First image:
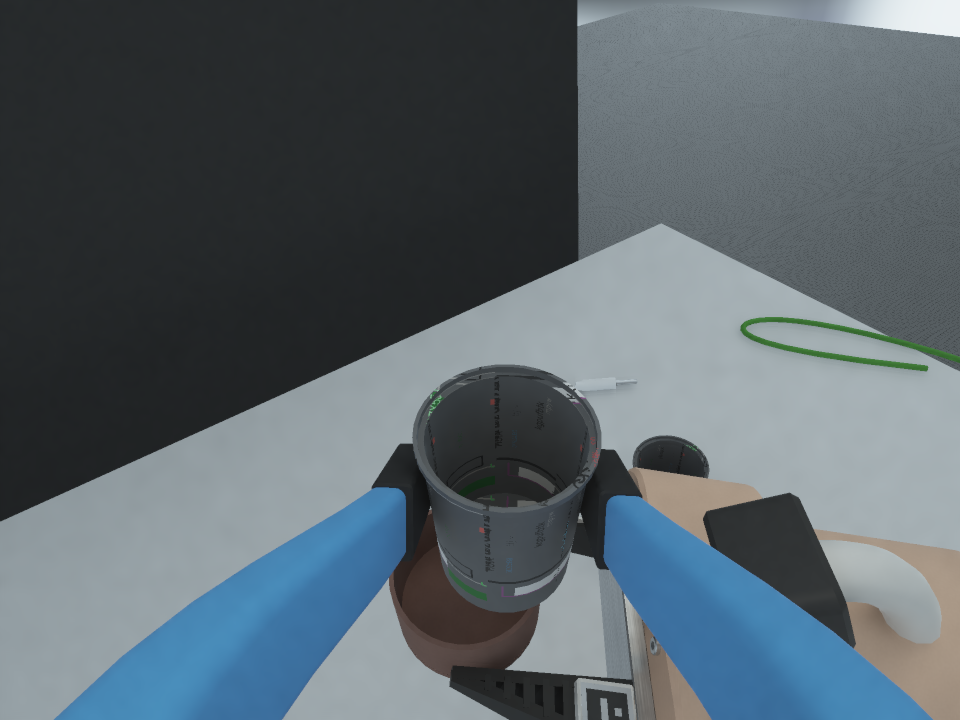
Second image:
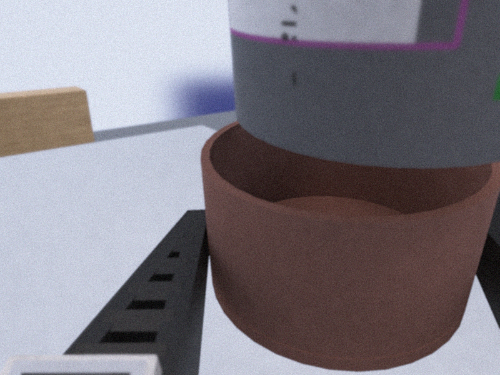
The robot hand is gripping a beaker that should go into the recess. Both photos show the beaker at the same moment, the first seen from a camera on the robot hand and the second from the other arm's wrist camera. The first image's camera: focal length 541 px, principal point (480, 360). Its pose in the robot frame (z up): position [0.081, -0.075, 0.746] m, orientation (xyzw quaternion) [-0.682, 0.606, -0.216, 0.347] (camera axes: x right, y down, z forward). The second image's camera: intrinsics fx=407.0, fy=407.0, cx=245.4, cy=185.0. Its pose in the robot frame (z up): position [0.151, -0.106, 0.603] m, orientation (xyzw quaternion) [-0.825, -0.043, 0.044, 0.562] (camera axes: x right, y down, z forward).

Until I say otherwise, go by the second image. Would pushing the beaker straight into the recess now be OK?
Not yet. Move the beaker 5 mm left and 11 mm away from the camera. Then push it straight in.
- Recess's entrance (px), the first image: (466, 567)
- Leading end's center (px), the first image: (504, 547)
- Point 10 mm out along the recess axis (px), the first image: (464, 552)
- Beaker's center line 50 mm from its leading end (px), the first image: (506, 446)
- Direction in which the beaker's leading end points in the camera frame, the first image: [0.02, 0.73, 0.69]
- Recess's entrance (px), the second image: (341, 146)
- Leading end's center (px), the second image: (379, 107)
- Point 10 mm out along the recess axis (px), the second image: (345, 89)
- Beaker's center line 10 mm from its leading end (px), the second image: (388, 29)
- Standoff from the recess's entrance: 10 mm
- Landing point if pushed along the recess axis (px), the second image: (370, 176)
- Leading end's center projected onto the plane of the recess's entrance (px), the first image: (504, 563)
